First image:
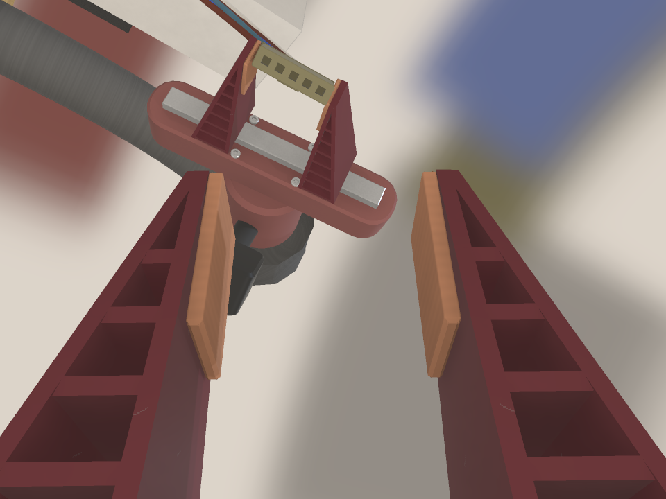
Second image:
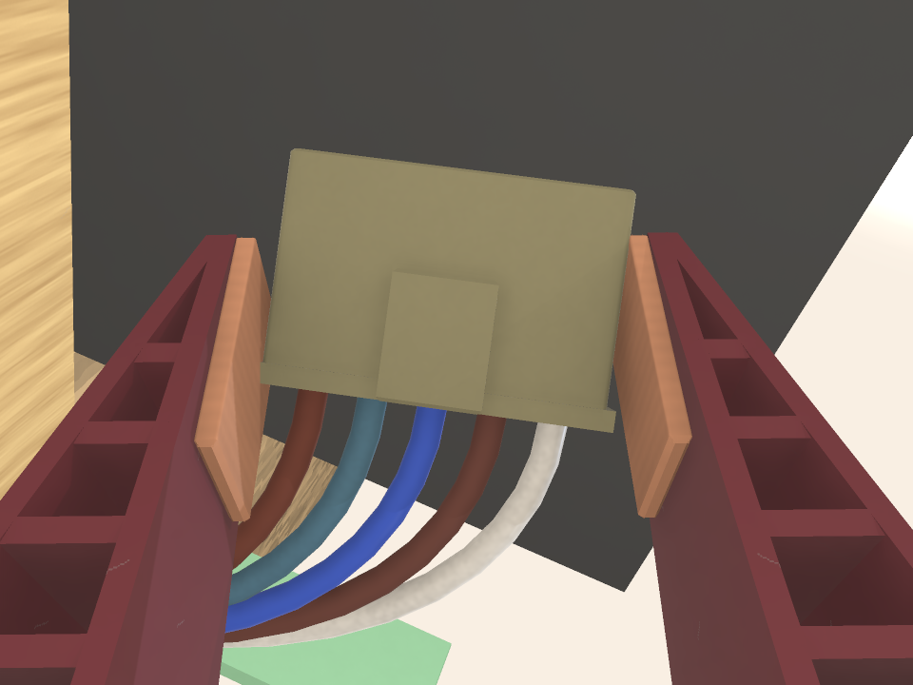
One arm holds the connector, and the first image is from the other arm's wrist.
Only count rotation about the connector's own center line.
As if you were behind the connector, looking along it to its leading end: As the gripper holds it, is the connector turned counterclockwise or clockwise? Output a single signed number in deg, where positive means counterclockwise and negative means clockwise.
+3.8
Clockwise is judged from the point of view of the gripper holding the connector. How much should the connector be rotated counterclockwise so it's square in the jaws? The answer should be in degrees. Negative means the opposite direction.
-3.8
